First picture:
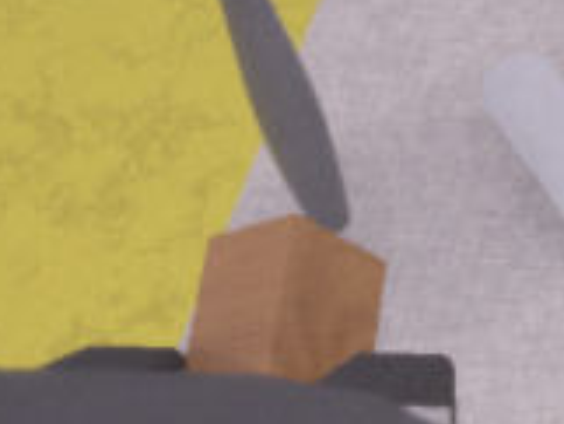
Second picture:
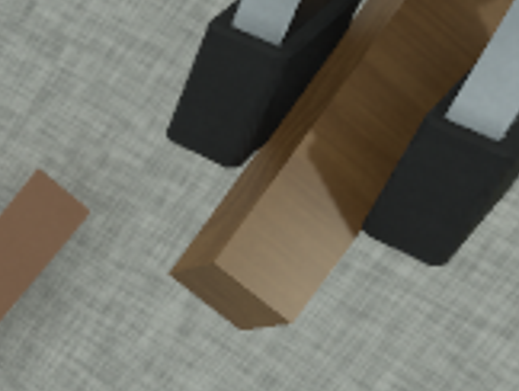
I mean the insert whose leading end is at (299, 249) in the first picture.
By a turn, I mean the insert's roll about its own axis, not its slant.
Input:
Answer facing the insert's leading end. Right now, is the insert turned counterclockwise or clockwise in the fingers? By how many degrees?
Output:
29° clockwise

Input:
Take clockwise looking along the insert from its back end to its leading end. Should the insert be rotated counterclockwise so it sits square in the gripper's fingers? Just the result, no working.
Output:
No

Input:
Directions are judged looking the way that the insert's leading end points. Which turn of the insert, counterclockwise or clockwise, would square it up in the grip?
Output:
Clockwise

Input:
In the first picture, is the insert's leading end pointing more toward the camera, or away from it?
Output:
Away
